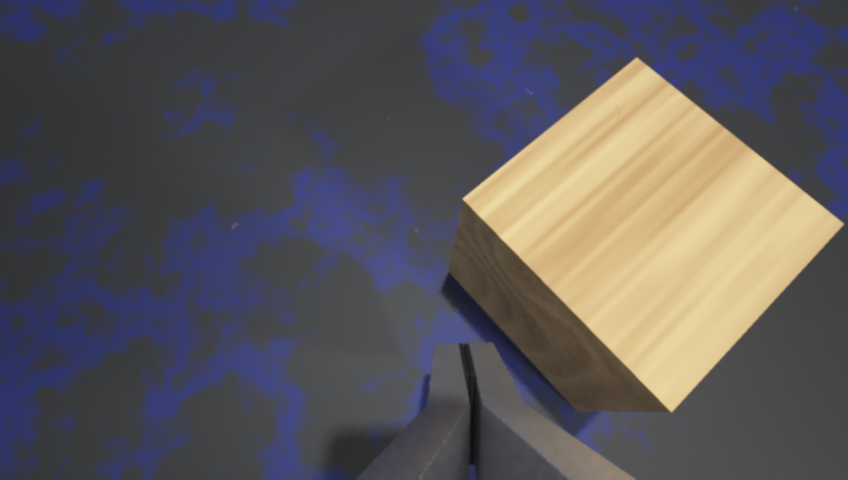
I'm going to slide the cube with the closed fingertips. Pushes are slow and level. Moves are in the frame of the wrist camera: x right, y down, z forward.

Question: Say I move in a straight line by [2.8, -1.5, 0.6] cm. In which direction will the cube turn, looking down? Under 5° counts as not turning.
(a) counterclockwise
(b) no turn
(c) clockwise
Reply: a
